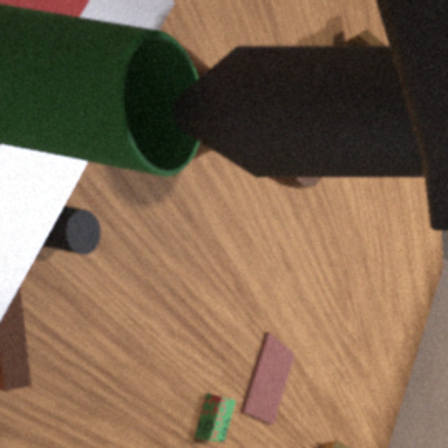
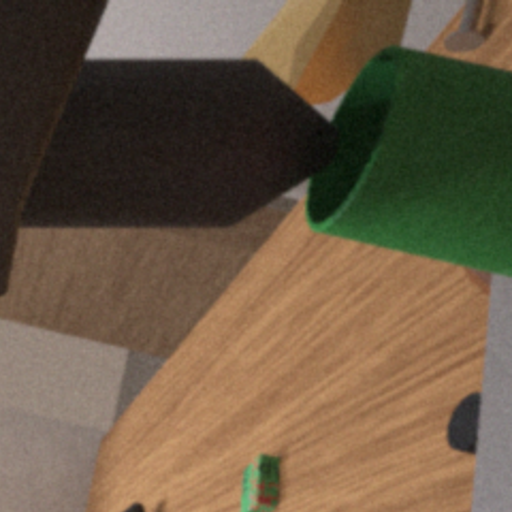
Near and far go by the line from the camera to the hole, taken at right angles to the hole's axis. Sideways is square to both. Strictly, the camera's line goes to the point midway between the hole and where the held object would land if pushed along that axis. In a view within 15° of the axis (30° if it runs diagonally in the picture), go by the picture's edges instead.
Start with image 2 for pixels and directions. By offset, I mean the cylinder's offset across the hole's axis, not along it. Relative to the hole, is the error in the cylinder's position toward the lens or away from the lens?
Away from the lens
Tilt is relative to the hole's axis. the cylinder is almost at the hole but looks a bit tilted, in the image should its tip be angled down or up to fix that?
its tip should be angled down.
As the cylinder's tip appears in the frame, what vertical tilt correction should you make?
Tip tilted down
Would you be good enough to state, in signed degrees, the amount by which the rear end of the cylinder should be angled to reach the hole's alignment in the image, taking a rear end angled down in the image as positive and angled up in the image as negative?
-11°
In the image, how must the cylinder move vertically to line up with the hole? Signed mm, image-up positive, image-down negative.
+1 mm
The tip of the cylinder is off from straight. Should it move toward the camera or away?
toward
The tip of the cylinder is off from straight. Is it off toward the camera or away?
away
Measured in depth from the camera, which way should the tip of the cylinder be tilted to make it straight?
Toward the camera
